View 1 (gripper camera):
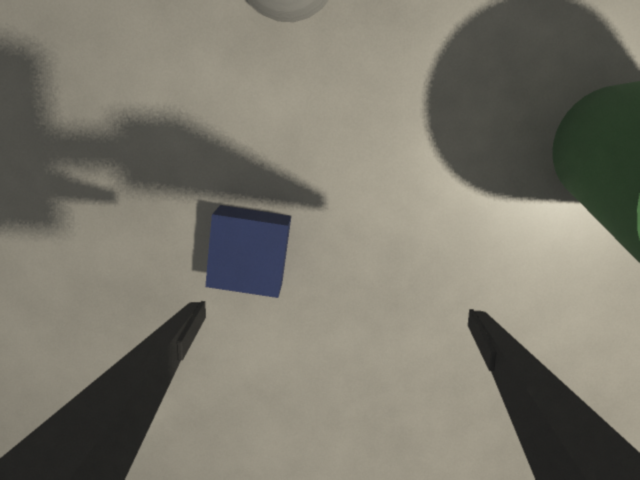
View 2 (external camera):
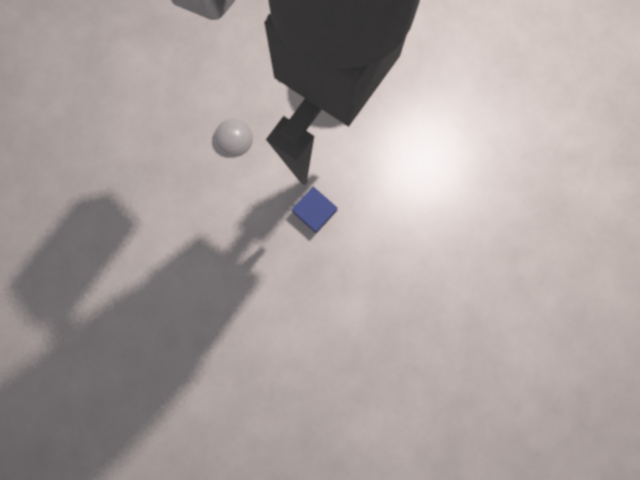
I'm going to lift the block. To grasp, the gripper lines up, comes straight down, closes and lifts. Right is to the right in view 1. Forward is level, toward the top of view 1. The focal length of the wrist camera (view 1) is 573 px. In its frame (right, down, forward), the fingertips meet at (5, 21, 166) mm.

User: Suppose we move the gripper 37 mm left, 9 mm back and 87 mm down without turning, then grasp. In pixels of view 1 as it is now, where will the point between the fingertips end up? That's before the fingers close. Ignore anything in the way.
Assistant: (255, 248)

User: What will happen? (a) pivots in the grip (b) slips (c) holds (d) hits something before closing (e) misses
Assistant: c

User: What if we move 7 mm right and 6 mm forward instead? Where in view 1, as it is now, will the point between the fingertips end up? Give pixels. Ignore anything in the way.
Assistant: (362, 294)

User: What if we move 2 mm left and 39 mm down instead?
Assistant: (330, 267)
